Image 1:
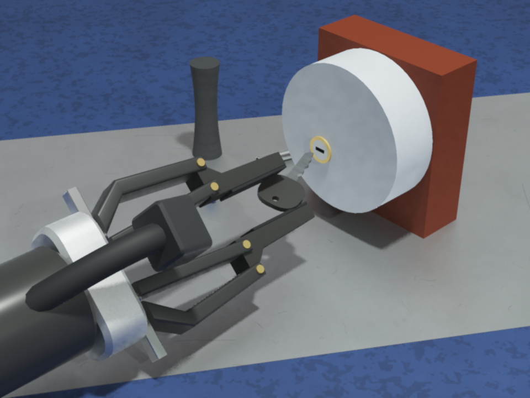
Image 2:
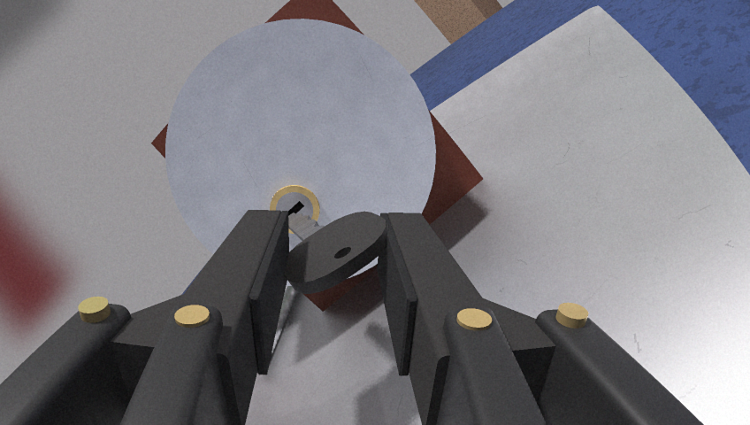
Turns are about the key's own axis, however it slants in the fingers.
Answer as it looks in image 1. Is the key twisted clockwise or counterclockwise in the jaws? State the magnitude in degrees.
Counterclockwise, 30°
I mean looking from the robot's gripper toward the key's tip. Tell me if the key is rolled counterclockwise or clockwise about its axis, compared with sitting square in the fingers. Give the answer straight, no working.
Counterclockwise
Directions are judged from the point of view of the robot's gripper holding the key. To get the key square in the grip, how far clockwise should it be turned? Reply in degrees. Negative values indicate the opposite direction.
30
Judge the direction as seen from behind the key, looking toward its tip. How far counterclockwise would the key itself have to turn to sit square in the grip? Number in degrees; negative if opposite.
-30
